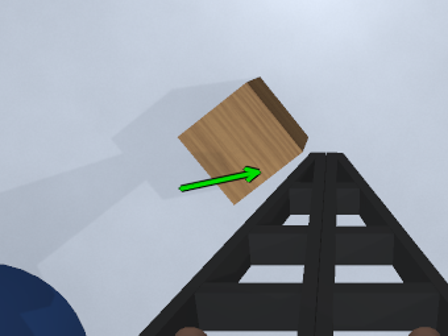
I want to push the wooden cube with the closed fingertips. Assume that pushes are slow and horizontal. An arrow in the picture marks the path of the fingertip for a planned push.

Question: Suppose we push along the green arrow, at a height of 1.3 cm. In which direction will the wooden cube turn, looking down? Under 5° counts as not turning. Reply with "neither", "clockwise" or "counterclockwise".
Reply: counterclockwise
